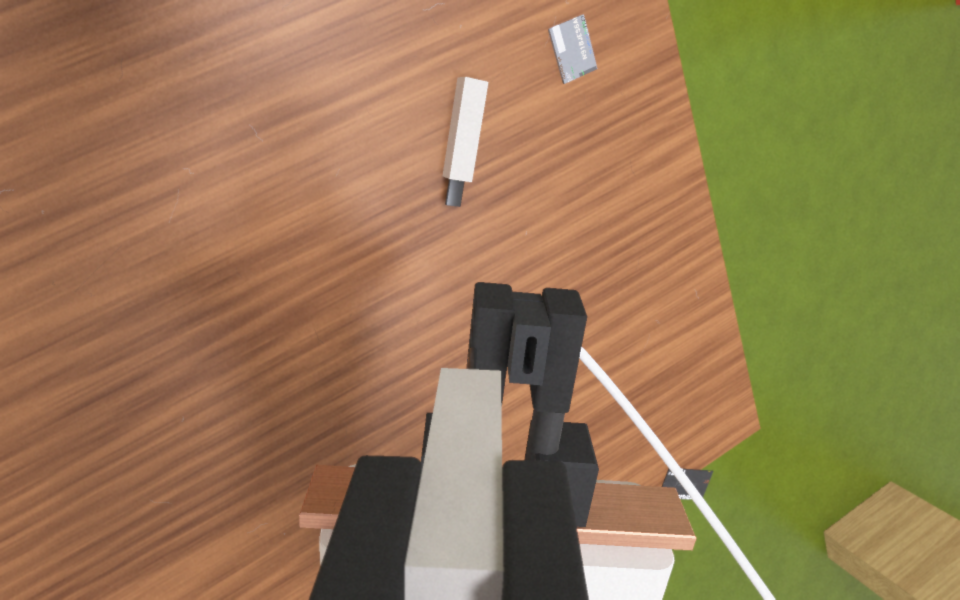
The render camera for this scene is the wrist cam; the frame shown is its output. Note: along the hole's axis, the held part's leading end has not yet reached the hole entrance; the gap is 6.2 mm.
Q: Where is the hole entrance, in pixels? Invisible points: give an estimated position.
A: [529, 355]
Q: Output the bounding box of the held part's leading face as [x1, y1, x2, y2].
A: [468, 347, 476, 382]
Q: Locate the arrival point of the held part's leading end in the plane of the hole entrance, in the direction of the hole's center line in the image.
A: [472, 353]
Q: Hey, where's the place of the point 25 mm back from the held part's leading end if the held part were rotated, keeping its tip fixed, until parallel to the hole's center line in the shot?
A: [472, 422]
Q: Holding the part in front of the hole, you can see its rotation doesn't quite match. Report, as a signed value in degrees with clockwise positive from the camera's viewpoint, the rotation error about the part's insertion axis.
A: -2.9 degrees
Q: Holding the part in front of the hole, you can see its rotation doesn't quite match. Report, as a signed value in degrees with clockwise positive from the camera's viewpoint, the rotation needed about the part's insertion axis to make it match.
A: +2.9 degrees
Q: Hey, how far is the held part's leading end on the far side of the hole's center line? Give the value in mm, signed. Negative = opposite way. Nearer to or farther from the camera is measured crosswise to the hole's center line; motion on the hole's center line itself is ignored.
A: -2.2
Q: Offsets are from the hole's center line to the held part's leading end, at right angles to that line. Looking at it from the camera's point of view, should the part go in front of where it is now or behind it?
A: behind
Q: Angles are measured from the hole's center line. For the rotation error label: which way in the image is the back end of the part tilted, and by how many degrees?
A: Left, 2.2°
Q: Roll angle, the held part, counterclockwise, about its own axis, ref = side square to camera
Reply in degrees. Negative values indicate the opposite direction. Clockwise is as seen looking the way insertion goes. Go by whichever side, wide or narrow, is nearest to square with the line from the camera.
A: 1.9
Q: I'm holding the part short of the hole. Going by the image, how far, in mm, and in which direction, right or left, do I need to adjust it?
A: 14.1 mm, right
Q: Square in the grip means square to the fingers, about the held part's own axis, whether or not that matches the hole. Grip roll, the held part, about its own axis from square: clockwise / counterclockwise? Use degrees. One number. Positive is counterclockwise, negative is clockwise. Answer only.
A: -1.1
